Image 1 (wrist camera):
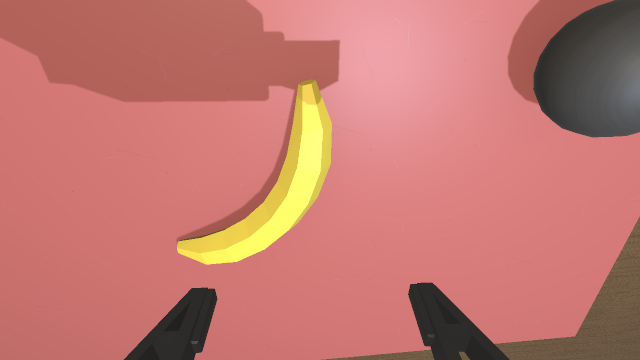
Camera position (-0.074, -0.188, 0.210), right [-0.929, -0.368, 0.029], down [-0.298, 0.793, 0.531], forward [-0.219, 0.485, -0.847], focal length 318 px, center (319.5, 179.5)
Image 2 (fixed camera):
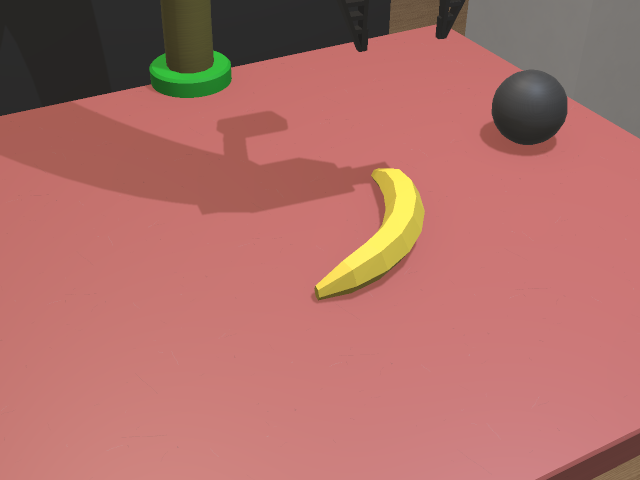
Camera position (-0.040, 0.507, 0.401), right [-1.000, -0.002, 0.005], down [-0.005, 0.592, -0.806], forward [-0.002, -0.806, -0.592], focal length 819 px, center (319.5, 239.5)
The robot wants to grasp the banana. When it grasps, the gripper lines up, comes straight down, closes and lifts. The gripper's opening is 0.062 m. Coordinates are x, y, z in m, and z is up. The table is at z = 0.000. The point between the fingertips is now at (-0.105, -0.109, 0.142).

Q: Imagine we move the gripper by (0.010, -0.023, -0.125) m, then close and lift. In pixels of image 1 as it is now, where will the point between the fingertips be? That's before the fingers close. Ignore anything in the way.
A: (309, 95)

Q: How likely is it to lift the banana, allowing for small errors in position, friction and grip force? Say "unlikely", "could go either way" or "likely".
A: unlikely

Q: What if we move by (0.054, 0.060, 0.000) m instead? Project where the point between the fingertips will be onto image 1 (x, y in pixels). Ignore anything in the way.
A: (122, 358)

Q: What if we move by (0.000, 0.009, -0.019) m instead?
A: (304, 264)
